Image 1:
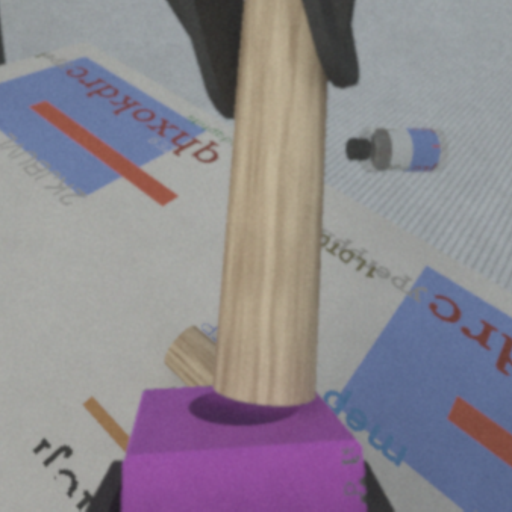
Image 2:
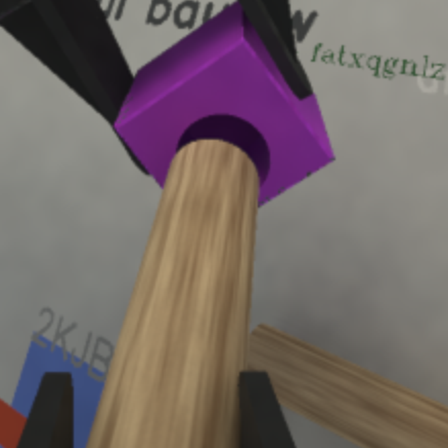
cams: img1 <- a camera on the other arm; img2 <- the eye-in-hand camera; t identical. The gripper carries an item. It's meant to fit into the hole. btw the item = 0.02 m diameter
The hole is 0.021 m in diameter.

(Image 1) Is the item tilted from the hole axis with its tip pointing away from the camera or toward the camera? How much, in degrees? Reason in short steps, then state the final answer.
If it were straight, the item would be seen about 74° from end-on
It's seen about 76° from end-on
Its tail end leans 76 - 74 = 2° away from the camera, so its tip points toward the camera
Final answer: Toward, 2°
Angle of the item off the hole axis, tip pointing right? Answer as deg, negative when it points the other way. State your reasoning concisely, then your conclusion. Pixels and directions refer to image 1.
Tip at [263, 389]
50 mm back along its center line: [279, 138]
If it were straight, that would be at [256, 136]
The difference has a component of 22.9 px right
At about 4.66 px/mm, that's 22.9 / 4.66 = 4.9 mm
Its tail end leans asin(4.9 / 50) = 6° that way, so its tip points left
Final answer: -6
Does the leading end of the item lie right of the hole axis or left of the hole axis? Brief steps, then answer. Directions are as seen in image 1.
Tip at [263, 389], hole at [244, 404]
Gap along the axis ≈ 1.9 mm
Pushed straight in, it lands at [264, 399]
Its miss has a component of 20.0 px right
Scale that way ≈ 5.25 px/mm
Offset = 20.0 / 5.25 = 3.8 mm
Final answer: Right
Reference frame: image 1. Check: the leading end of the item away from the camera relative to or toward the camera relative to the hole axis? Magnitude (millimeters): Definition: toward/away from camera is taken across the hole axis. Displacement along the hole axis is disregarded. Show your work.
Image 1: tip at [263, 389], hole at [244, 404]
Image 2: tip at [213, 180], hole at [222, 159]
Let g be the gap along the axis, d the offset away from image 1's camera, and s the offset to the right in image 1
s ≈ 3.8 mm
In image 1 it looks 2.6 mm out along the axis: 0.96 g + 0.3 d - 0.01 s = 2.6
In image 2 it looks 4.7 mm out along the axis: 0.45 g + 0.76 d + 0.46 s = 4.7
Solving: g = 1.9 mm, d = 2.8 mm
Final answer: Away, 2.8 mm
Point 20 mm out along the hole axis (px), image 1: [241, 293]
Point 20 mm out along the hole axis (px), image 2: [220, 207]
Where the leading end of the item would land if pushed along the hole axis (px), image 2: [213, 176]
